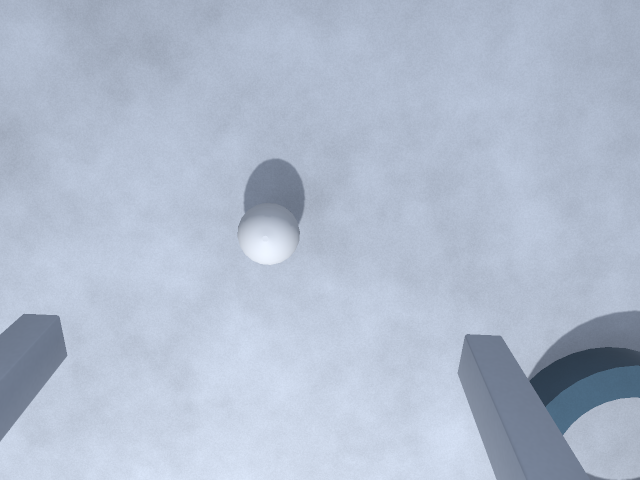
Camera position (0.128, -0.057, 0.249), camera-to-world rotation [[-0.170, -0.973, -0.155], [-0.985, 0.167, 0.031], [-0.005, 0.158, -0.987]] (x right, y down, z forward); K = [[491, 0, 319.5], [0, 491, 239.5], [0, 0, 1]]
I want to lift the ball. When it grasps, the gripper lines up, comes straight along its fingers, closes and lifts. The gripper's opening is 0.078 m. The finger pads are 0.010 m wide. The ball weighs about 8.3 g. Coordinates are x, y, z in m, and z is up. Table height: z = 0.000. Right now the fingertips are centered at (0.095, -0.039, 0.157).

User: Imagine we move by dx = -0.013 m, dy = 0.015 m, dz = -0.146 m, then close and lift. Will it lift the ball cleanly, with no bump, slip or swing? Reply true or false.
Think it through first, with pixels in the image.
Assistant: Open fingertips: (193, 261) and (351, 269)
Their height above the table: 0.011 m
Way in: clear.
The fingers overlap it by 0.008 m from their tips.
They only catch its edge, so the first finger pushes it aside.
Answer: false

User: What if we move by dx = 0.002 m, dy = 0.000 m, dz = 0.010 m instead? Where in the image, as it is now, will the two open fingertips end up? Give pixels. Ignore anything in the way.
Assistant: (29, 347) and (476, 367)

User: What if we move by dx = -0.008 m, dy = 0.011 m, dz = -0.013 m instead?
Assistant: (54, 355) and (399, 371)

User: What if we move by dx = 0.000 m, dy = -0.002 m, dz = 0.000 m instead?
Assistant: (74, 335) and (473, 353)

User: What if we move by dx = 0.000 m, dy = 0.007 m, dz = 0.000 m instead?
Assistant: (26, 342) and (423, 361)
